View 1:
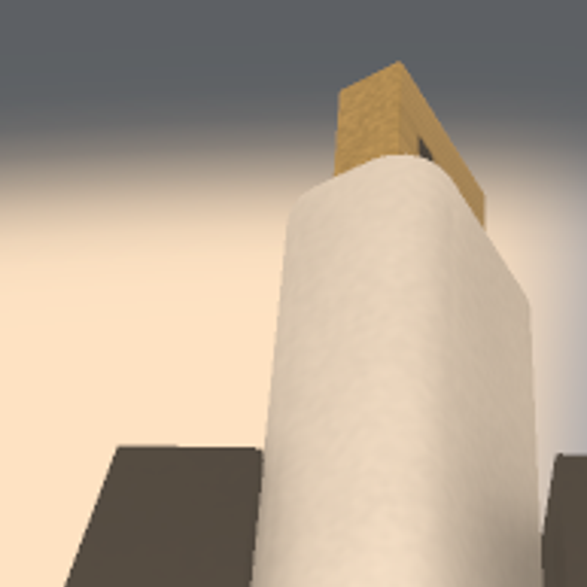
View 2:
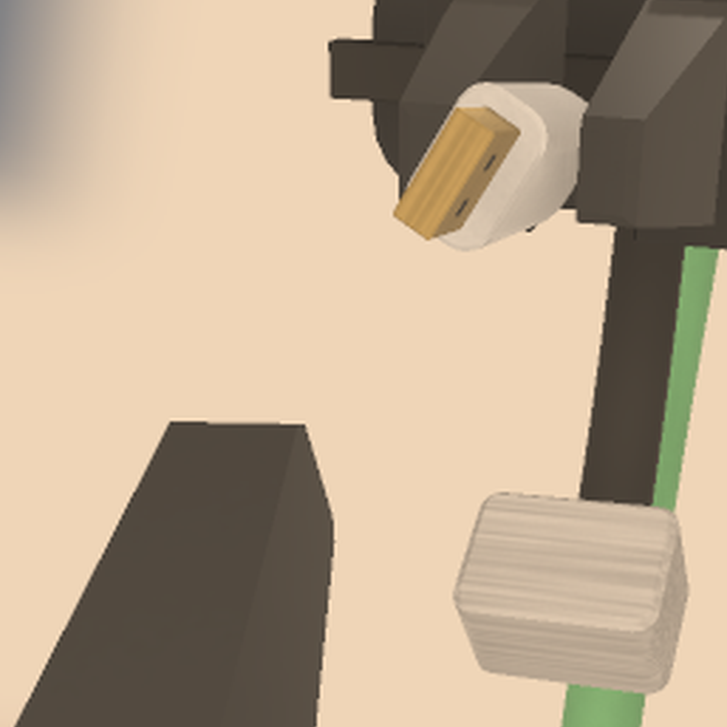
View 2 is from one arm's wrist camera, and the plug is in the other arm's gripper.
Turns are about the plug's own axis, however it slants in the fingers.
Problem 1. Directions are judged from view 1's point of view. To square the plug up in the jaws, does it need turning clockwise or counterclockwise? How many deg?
29° clockwise
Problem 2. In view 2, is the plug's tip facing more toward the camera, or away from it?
Toward
